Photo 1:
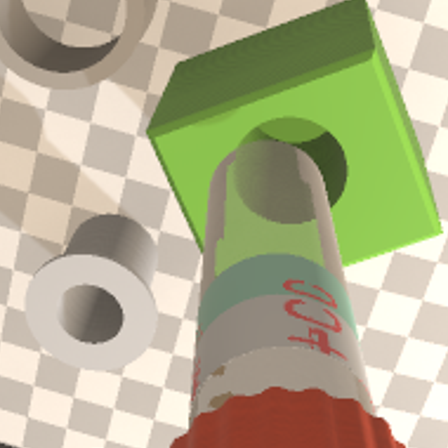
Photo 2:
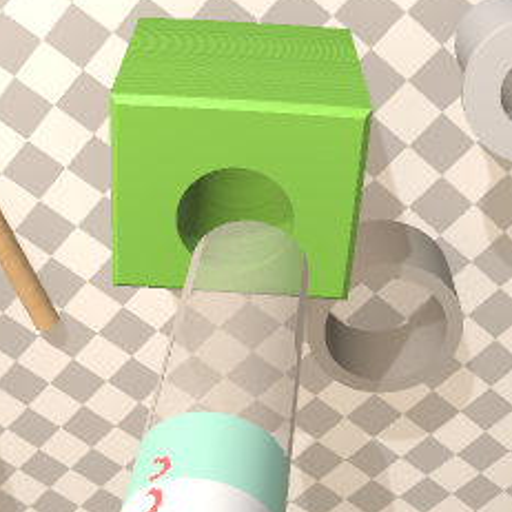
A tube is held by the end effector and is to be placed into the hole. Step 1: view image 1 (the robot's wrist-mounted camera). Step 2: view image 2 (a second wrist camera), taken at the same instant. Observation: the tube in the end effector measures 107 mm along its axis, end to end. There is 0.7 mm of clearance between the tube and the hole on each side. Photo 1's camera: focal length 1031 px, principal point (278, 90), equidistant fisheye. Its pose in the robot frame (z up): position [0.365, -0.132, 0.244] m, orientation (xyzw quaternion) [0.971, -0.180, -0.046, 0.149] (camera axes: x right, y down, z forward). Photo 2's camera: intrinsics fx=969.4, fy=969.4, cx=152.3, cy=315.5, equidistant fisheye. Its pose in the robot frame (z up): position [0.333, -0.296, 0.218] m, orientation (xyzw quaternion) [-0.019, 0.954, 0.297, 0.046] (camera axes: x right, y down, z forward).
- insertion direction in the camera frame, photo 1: [0.03, -0.31, 0.95]
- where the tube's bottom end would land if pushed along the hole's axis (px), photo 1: (270, 166)
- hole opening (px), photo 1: (289, 171)
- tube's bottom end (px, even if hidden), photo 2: (250, 269)
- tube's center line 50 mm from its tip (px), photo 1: (274, 314)
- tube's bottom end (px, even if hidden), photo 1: (267, 193)
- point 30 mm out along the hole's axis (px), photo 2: (230, 306)
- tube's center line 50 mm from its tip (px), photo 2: (215, 455)
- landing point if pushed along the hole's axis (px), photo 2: (251, 232)
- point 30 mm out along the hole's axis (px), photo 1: (285, 236)

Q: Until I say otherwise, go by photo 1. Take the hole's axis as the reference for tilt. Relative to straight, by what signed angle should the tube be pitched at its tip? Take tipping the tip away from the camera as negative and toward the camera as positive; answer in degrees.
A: +3°

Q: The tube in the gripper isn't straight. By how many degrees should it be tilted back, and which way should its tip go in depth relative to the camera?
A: 3°, tip toward the camera

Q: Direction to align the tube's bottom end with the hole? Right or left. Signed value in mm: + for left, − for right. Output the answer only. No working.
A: -4.0

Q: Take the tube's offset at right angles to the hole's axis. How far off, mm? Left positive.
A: 4.0 mm
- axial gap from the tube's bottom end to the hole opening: 13.8 mm
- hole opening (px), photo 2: (235, 221)

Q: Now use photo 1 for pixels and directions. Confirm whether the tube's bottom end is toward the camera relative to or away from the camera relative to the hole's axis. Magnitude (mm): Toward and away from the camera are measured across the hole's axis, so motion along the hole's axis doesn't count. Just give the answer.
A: toward, 0.7 mm

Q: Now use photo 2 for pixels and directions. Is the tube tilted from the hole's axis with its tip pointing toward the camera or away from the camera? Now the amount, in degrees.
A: toward, 1°

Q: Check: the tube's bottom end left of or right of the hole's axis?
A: right
